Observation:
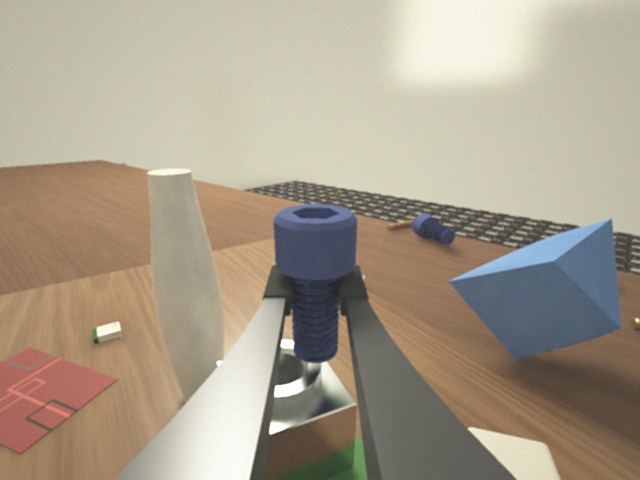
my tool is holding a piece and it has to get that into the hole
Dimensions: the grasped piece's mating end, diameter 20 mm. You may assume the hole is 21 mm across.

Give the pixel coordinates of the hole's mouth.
(280, 365)

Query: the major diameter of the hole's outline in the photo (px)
48 px

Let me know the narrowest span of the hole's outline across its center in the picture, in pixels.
32 px

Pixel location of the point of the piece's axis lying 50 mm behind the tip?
(315, 239)

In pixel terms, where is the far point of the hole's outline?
(280, 349)

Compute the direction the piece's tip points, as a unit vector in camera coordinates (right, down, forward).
[0.00, 0.93, 0.36]

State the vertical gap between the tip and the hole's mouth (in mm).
8 mm

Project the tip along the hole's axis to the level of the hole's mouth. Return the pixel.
(315, 365)

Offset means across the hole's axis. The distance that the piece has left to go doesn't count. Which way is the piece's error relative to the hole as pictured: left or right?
Right

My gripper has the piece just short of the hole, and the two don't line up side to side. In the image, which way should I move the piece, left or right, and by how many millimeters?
Left, 15 mm
